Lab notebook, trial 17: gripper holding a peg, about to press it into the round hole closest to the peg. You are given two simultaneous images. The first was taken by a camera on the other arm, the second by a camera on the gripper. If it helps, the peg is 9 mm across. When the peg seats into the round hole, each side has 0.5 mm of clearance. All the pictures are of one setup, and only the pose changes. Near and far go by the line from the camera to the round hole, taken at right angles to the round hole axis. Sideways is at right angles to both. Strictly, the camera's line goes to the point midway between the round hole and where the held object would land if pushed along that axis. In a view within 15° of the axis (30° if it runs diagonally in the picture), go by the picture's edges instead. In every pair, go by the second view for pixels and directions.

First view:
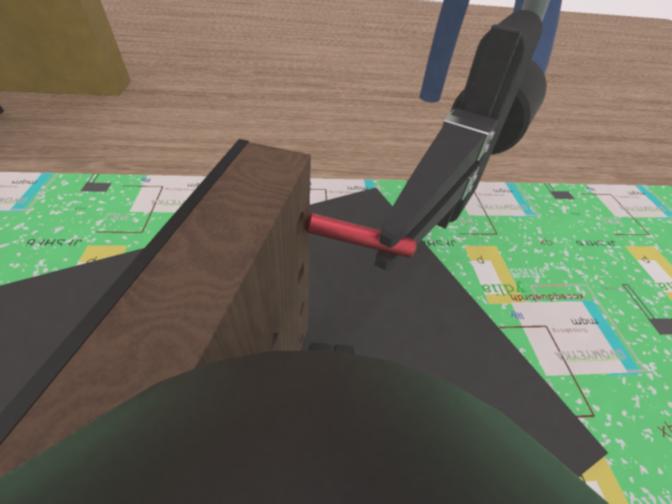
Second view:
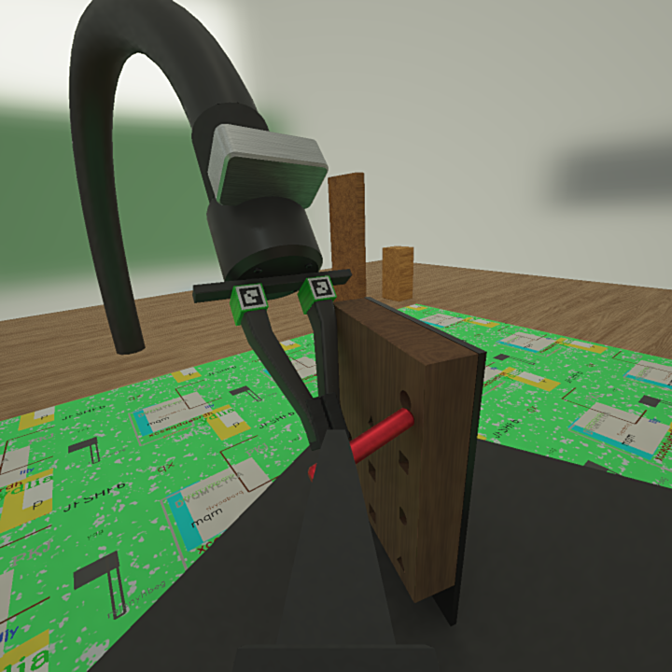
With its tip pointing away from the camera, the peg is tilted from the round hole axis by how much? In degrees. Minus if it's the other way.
1.3
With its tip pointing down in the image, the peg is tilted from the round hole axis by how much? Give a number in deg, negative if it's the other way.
-16.2
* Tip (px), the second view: [409, 415]
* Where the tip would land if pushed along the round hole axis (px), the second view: [411, 414]
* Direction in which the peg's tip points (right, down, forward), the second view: [0.83, -0.41, 0.39]

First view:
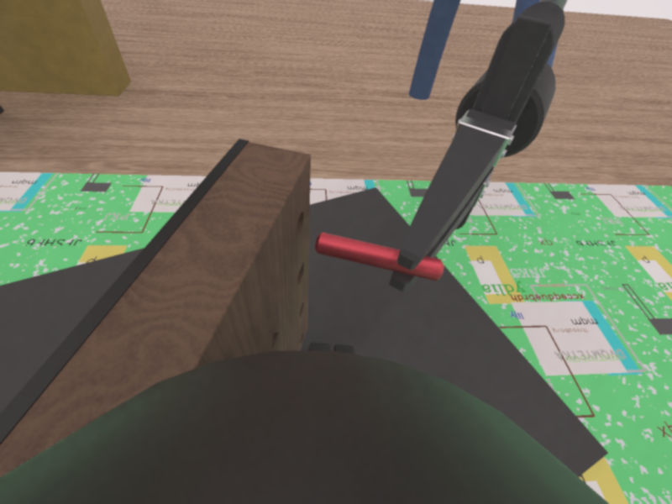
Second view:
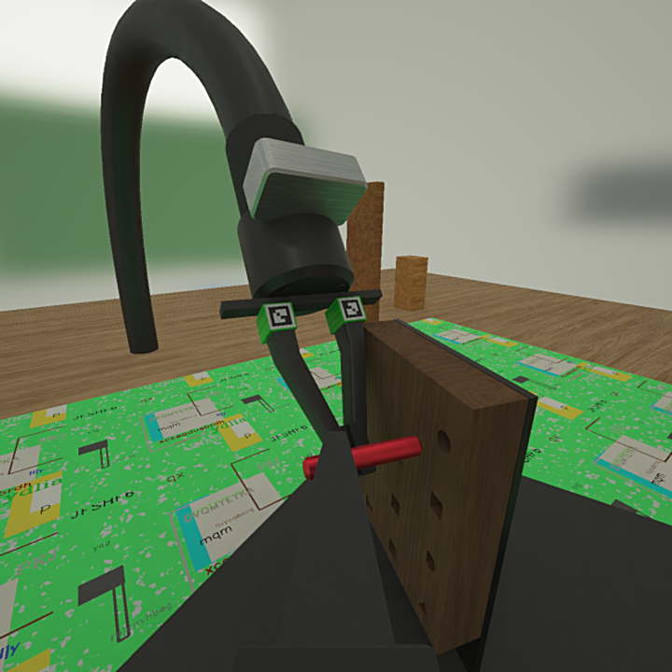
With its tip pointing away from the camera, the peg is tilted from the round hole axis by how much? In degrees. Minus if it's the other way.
0.0
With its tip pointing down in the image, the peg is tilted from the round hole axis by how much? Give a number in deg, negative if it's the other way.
0.0
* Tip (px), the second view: [418, 444]
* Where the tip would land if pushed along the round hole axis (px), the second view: [435, 441]
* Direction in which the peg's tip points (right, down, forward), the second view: [0.95, -0.10, 0.29]

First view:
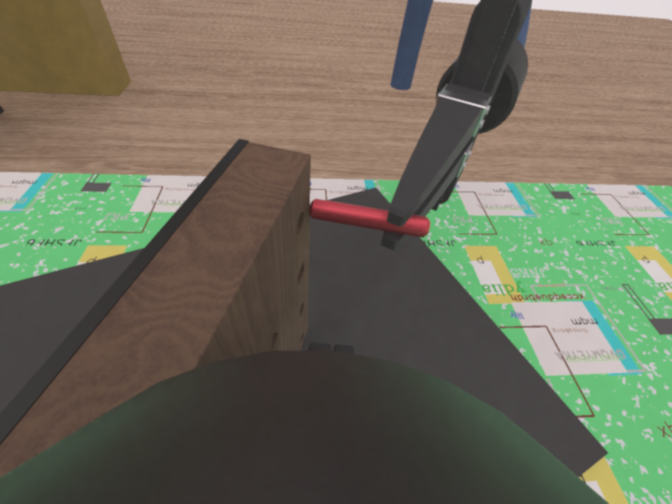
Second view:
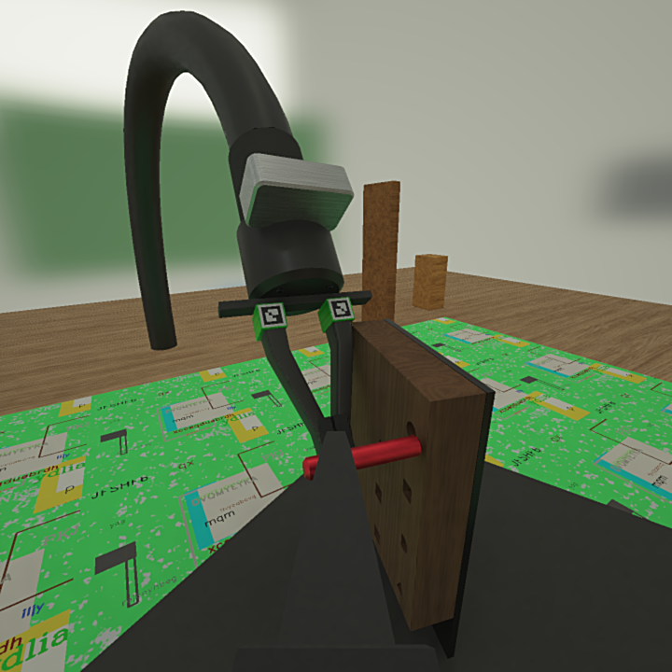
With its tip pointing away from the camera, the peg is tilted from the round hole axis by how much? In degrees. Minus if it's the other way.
3.0
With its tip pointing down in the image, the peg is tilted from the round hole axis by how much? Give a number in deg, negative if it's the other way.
-1.5
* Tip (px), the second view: [418, 444]
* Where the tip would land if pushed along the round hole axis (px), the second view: [421, 444]
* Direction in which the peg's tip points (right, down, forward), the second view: [0.95, -0.10, 0.29]

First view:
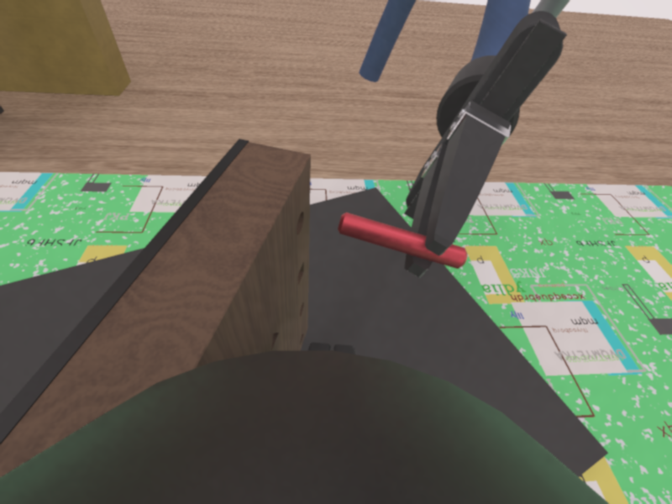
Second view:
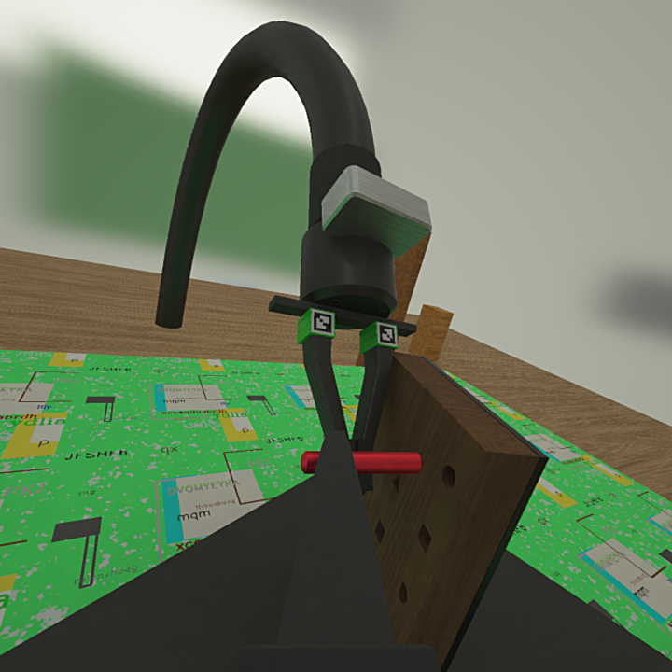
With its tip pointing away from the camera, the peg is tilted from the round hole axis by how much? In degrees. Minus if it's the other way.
-3.3
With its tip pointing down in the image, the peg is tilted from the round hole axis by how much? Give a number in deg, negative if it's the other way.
-4.7
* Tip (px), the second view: [419, 462]
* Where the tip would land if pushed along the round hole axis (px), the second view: [452, 466]
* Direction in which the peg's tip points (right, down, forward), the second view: [0.97, 0.09, 0.23]

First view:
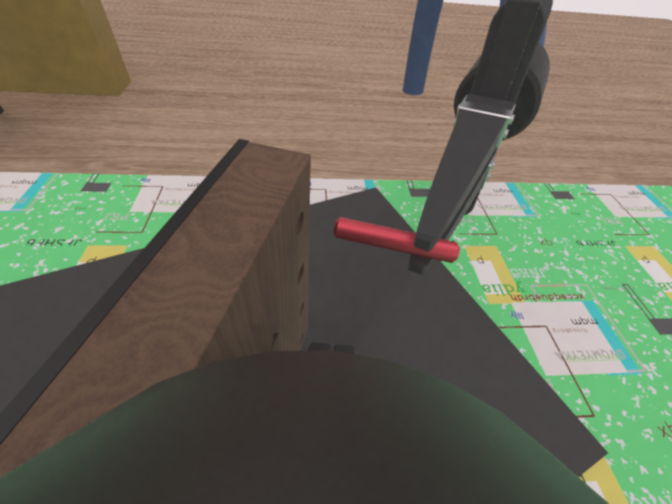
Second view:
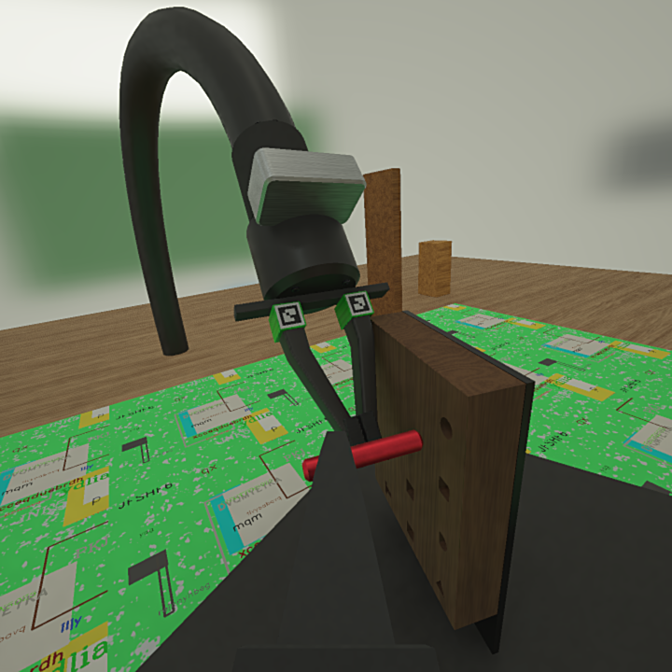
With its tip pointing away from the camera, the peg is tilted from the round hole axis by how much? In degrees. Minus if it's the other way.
0.5
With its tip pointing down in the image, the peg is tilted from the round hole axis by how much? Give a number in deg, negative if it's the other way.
-1.5
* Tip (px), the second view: [419, 439]
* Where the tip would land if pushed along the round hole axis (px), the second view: [449, 432]
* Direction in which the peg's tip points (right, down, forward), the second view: [0.96, -0.18, 0.23]
